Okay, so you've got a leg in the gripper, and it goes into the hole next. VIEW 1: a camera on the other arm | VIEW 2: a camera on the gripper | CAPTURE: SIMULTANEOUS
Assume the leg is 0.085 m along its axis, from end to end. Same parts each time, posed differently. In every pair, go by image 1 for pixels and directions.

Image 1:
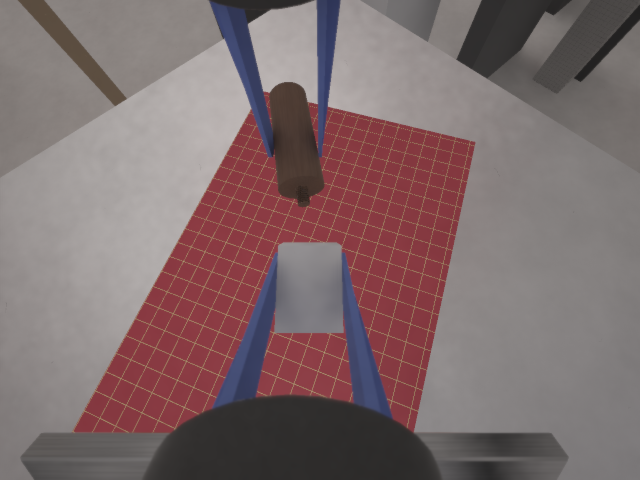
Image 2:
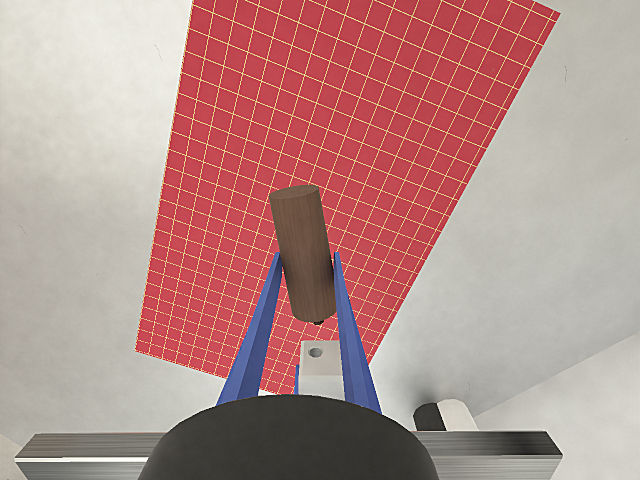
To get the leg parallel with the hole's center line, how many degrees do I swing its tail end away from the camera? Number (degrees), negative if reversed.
-1
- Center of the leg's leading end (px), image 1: (304, 204)
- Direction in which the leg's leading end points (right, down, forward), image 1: [0.15, 0.94, -0.29]
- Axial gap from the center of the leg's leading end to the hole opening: 29.2 mm

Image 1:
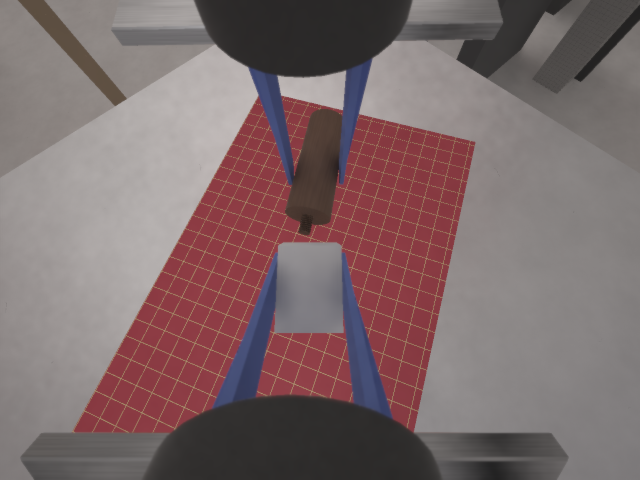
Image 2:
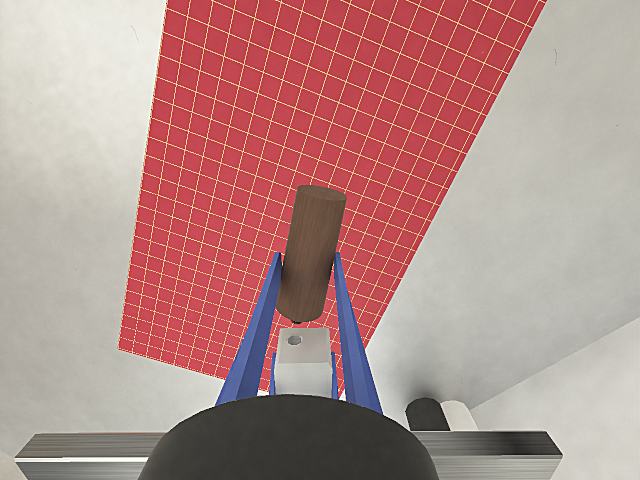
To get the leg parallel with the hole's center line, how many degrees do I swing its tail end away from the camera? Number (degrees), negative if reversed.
1
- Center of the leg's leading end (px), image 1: (304, 233)
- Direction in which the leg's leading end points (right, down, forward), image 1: [-0.19, 0.94, -0.28]
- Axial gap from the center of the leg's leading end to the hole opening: 12.5 mm

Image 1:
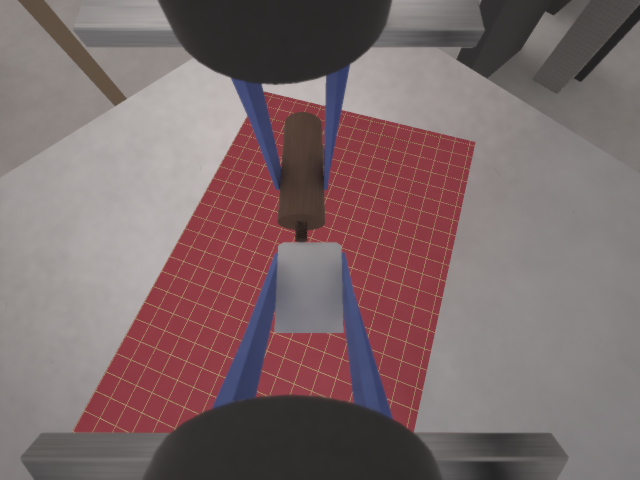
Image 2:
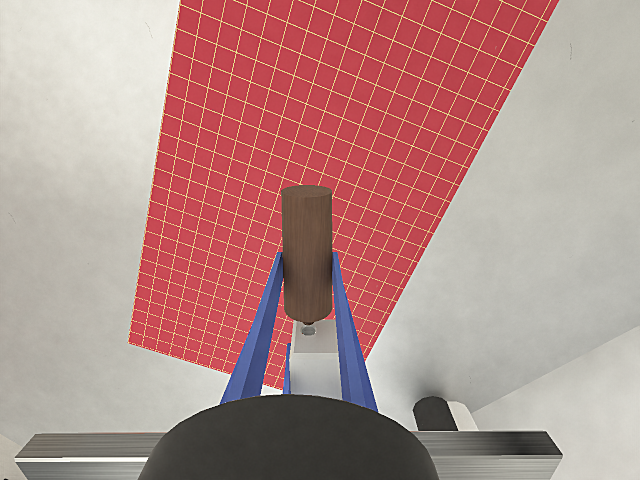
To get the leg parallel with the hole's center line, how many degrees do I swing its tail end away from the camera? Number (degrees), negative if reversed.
0
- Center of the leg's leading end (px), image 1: (301, 240)
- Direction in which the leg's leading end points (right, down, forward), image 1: [0.00, 0.96, -0.29]
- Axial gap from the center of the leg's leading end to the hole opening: 6.7 mm

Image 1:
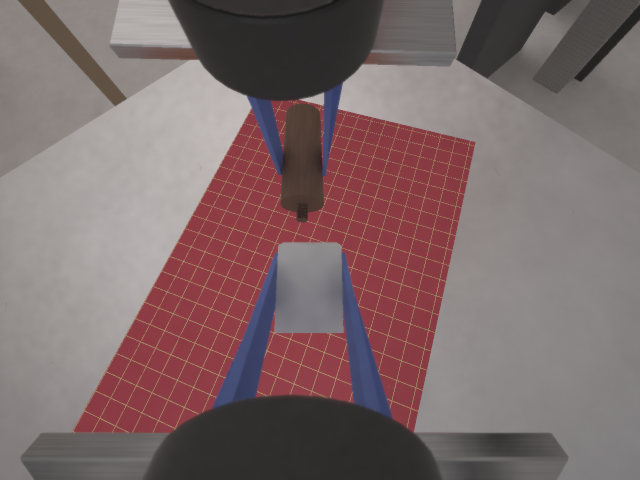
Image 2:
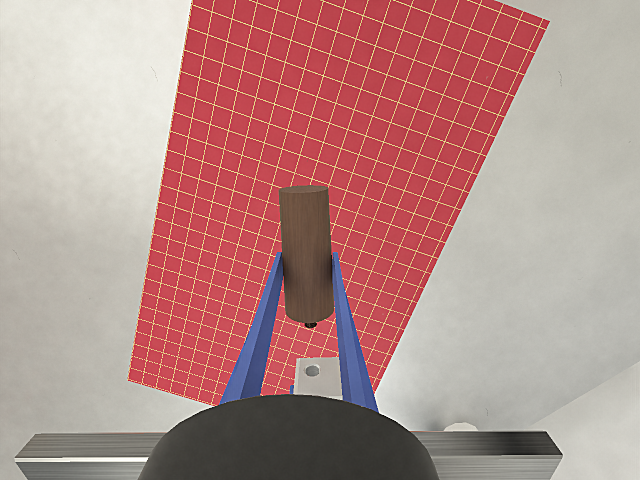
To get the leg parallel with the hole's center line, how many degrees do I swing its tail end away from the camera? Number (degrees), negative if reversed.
0
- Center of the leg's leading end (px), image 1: (302, 220)
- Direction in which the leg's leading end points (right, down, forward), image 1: [0.01, 0.96, -0.29]
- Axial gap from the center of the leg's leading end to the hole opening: 24.4 mm

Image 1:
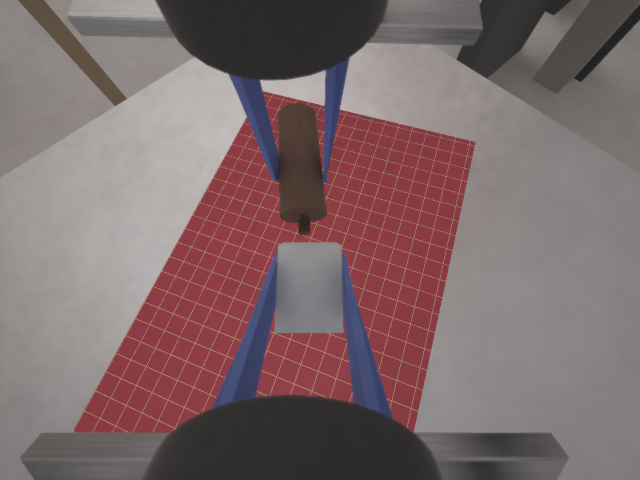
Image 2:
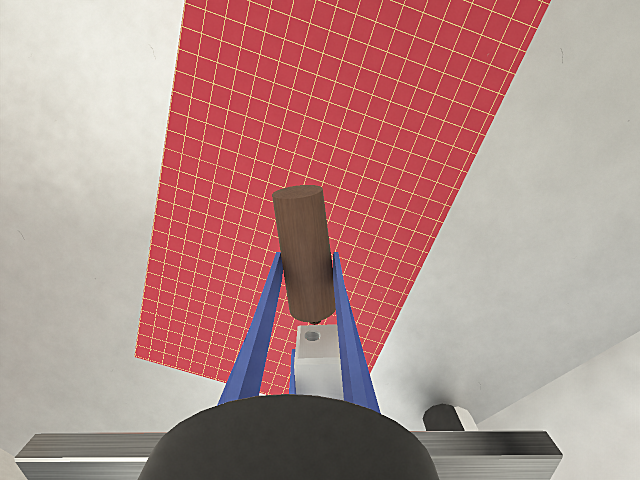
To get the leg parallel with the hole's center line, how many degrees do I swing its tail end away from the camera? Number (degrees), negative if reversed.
2
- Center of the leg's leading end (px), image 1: (304, 233)
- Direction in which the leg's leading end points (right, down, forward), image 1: [0.08, 0.97, -0.25]
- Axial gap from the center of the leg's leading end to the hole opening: 11.4 mm

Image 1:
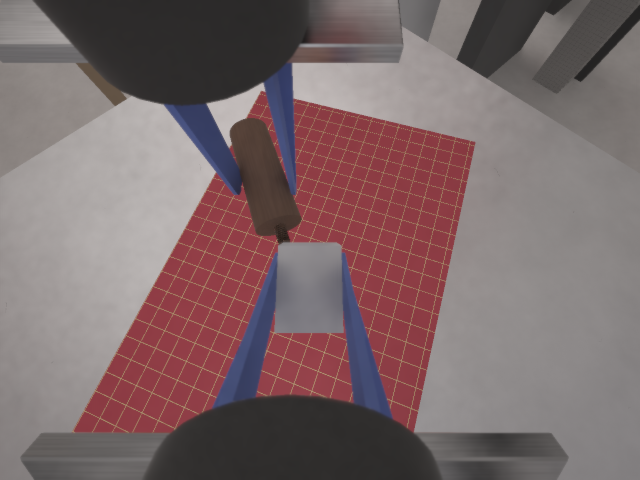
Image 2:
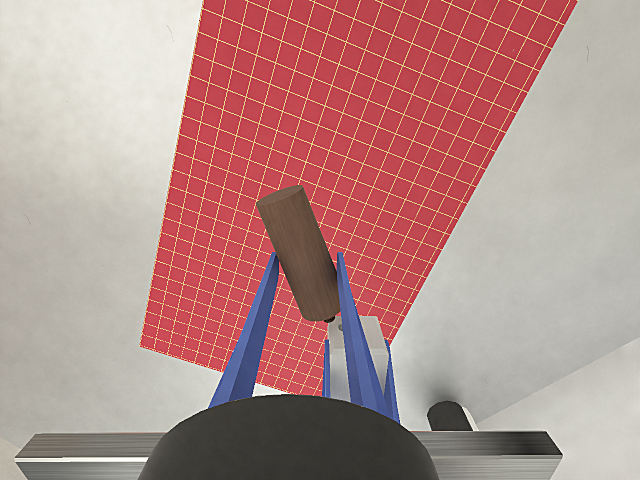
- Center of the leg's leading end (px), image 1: (284, 243)
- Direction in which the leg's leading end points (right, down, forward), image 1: [0.33, 0.91, -0.26]
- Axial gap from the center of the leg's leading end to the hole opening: 5.4 mm
